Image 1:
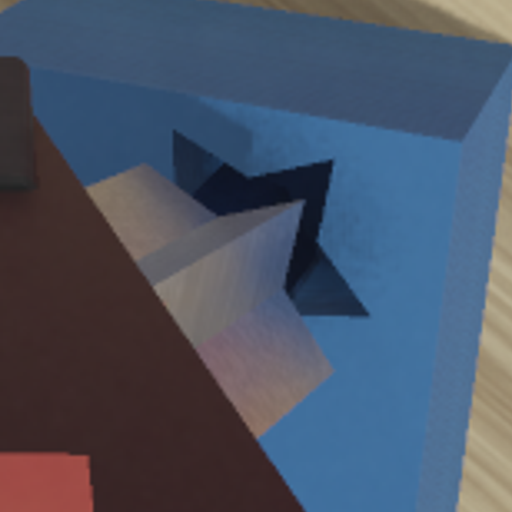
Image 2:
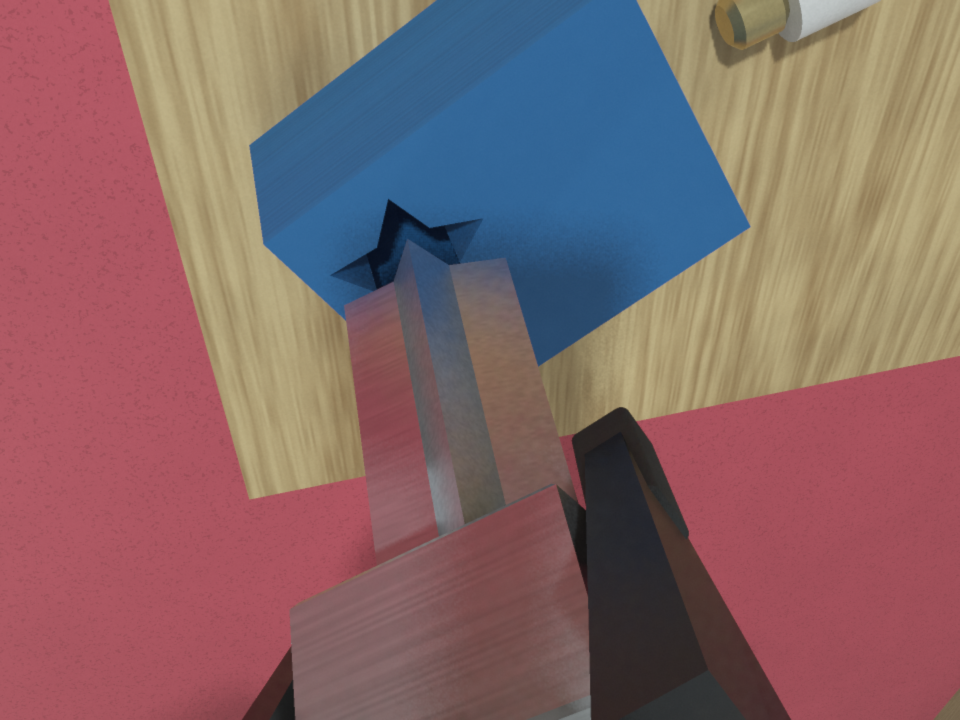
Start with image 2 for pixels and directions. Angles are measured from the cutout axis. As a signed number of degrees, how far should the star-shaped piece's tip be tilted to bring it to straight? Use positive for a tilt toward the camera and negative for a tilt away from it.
-8°

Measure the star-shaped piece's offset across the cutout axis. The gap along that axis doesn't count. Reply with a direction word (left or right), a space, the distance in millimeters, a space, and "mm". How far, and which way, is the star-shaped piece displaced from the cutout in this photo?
right 1.1 mm

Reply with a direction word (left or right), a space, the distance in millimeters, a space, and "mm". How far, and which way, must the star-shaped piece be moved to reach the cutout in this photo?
left 1.1 mm

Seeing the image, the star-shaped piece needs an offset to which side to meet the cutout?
The left

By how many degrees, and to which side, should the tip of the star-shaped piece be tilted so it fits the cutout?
6° to the left

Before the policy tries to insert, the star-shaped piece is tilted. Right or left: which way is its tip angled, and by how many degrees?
Right, 6 degrees
